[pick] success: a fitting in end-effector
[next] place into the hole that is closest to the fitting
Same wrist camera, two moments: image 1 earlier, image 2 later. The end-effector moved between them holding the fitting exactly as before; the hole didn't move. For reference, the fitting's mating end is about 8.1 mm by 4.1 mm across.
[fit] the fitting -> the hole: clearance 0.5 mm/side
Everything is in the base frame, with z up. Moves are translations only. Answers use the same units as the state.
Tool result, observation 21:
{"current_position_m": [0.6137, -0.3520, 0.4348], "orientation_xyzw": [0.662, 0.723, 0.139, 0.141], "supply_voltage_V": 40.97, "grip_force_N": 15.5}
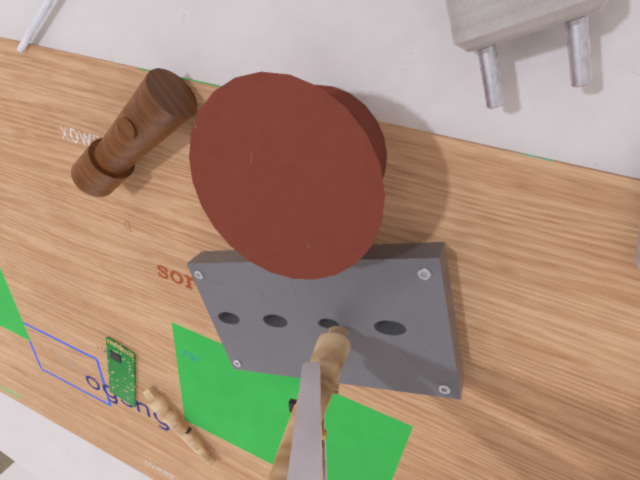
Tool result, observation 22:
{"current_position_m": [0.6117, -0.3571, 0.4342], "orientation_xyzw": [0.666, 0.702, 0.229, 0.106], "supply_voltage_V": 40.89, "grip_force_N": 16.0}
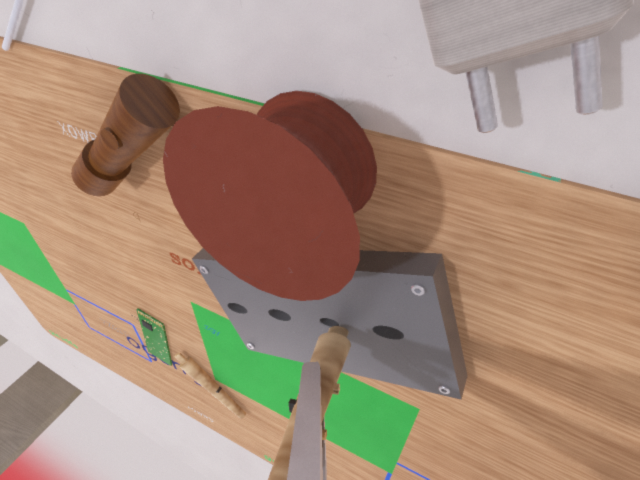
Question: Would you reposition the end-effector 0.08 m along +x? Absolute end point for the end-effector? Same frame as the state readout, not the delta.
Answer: [0.6917, -0.3571, 0.4342]
